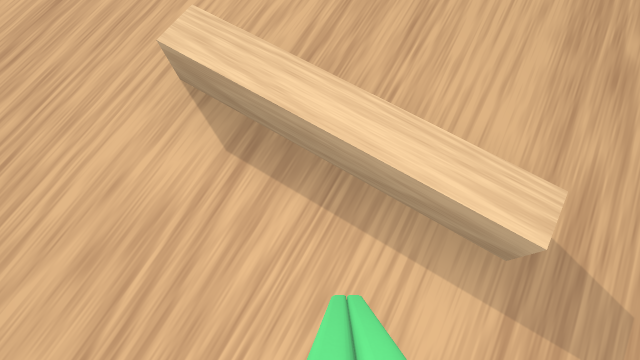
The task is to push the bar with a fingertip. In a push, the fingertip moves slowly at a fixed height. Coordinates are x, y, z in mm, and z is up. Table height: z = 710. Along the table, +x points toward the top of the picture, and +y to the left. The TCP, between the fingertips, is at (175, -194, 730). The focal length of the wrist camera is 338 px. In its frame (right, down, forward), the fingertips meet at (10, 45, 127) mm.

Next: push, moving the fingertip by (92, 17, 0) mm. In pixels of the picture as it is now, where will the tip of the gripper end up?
(304, 93)

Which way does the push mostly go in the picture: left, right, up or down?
up

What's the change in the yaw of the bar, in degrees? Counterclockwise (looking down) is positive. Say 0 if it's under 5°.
-10
